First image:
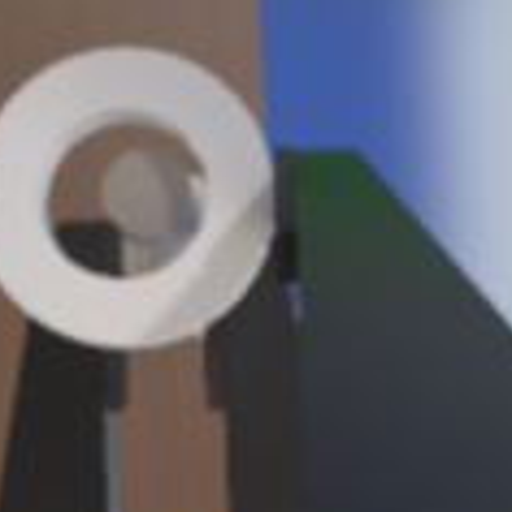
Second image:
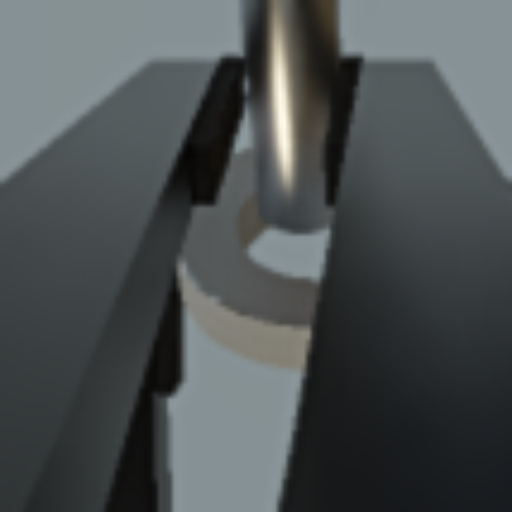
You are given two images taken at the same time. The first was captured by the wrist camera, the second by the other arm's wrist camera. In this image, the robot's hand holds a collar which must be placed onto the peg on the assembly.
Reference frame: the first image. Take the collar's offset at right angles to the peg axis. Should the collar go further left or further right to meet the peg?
right

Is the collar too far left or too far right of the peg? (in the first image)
left

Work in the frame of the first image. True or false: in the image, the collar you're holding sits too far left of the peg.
True

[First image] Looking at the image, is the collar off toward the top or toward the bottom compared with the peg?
It's off toward the bottom of the image.

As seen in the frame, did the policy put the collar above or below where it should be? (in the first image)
Below
